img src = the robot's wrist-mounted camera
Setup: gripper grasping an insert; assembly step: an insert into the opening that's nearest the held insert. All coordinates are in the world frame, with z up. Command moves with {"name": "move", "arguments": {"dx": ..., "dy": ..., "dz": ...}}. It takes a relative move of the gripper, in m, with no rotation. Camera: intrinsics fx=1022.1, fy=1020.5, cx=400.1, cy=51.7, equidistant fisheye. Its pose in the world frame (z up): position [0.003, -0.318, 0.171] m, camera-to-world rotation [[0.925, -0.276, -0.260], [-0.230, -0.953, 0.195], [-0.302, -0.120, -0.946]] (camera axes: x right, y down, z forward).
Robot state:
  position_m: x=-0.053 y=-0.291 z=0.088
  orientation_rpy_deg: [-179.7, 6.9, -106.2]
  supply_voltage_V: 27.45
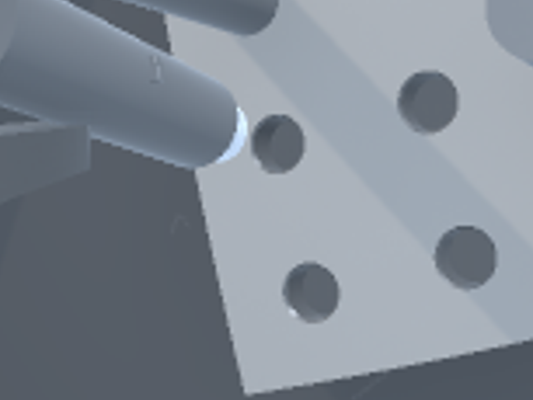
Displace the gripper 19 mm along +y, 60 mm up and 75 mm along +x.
{"name": "move", "arguments": {"dx": 0.075, "dy": 0.019, "dz": 0.060}}

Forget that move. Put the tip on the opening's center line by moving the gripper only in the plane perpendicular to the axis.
{"name": "move", "arguments": {"dx": -0.006, "dy": 0.001, "dz": 0.000}}
